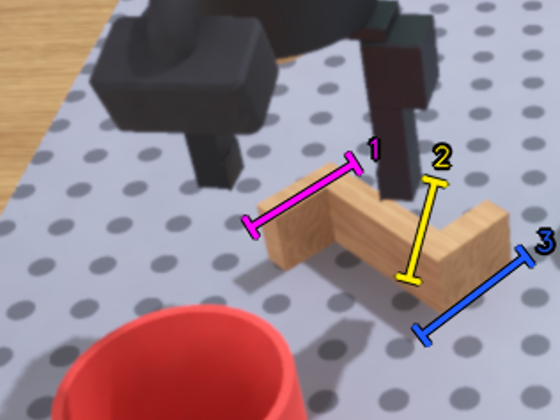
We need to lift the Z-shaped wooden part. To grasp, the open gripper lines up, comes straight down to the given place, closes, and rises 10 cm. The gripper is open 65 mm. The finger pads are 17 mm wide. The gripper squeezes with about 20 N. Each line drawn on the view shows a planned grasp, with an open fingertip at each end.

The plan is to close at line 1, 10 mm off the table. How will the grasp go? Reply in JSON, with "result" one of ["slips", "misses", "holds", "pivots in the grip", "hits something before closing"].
{"result": "misses"}
